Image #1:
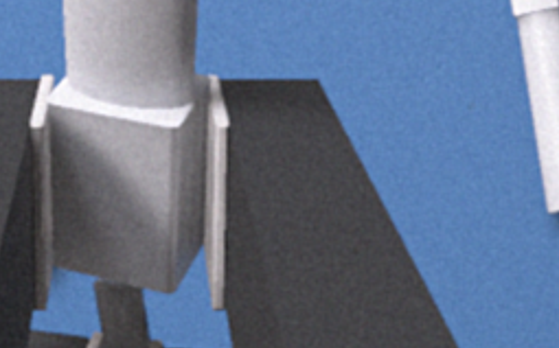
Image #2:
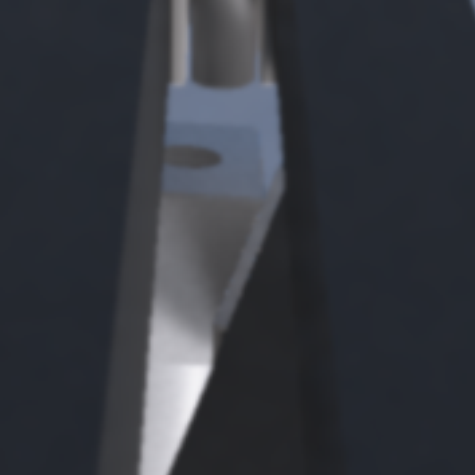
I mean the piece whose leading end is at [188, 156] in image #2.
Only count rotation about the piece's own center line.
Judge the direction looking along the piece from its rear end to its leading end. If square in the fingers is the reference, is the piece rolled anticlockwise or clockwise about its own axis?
clockwise
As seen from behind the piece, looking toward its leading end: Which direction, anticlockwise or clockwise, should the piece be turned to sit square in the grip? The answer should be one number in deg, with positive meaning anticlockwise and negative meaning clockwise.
21
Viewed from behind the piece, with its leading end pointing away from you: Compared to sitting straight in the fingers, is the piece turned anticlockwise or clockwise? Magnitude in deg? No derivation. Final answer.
clockwise, 21°
